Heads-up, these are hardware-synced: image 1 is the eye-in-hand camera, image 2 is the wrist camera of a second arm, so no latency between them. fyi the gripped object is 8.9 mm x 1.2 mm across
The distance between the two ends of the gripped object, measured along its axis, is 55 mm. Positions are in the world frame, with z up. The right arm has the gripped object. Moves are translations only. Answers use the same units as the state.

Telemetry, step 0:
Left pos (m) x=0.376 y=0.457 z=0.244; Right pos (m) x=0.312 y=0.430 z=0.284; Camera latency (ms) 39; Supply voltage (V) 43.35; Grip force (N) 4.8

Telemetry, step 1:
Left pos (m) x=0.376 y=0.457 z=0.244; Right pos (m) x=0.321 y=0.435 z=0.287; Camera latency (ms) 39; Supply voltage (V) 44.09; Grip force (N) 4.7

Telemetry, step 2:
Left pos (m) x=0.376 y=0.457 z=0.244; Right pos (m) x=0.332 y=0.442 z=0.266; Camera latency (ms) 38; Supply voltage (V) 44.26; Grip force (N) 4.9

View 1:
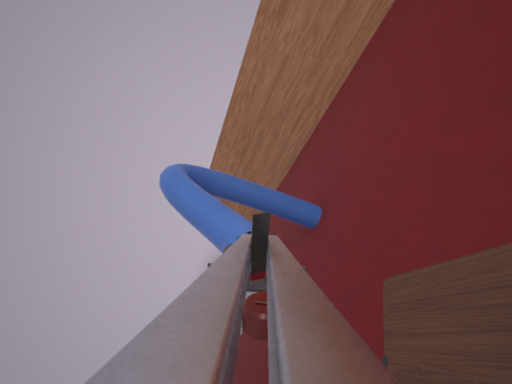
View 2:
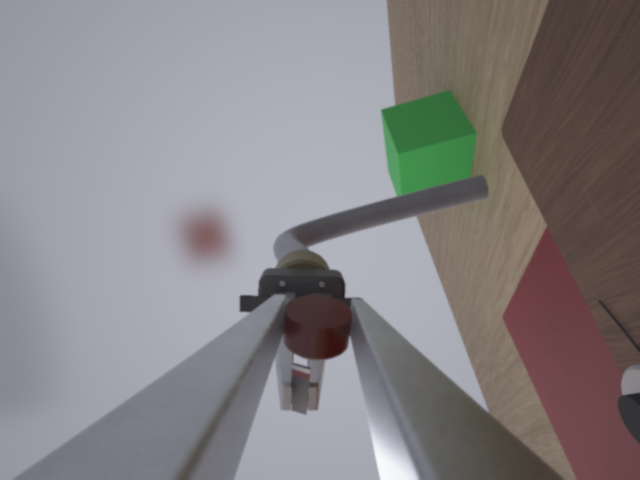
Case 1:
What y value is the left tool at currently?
0.457 m
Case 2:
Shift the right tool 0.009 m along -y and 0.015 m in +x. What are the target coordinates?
x=0.347 y=0.433 z=0.266
